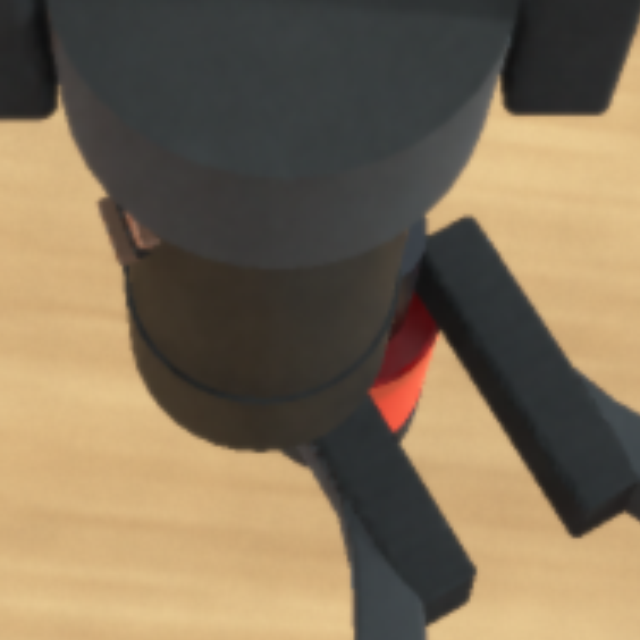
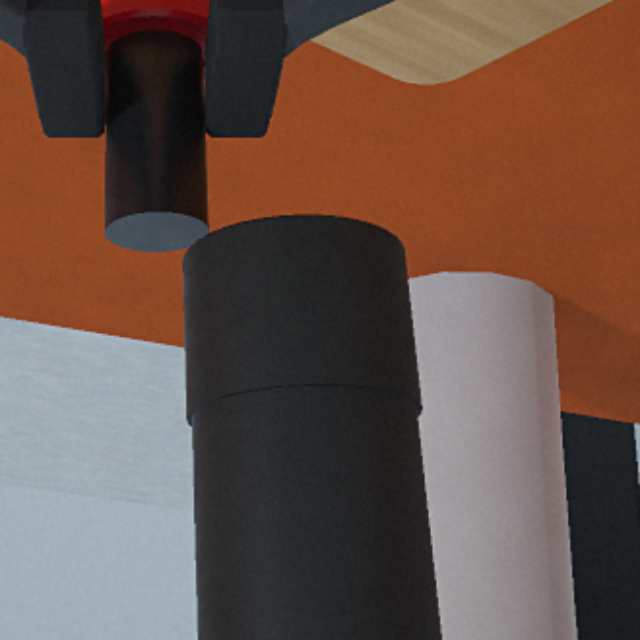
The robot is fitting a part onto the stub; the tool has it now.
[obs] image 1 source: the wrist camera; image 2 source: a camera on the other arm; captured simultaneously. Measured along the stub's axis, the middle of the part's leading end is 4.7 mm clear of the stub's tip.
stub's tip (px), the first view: (367, 228)
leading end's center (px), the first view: (259, 325)
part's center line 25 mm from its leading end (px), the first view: (265, 235)
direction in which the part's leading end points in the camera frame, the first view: [-0.05, 0.41, 0.91]
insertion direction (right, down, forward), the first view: [-0.05, 0.41, 0.91]
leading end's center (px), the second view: (292, 256)
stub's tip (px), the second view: (156, 232)
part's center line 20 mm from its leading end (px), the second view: (305, 451)
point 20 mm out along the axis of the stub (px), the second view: (159, 416)
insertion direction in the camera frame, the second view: [-0.01, -0.88, 0.47]
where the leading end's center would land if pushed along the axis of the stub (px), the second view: (290, 215)
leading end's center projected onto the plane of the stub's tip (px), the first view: (258, 340)

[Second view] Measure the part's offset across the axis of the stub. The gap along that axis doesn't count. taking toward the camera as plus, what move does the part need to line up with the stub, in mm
-3.6 mm

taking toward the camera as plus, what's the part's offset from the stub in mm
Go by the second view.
+3.6 mm

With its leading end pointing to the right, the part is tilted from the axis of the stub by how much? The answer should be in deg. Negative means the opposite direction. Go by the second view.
0

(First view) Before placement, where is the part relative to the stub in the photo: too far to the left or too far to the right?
It's too far to the left.

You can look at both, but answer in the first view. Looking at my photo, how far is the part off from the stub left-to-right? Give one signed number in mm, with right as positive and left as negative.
-8.6 mm
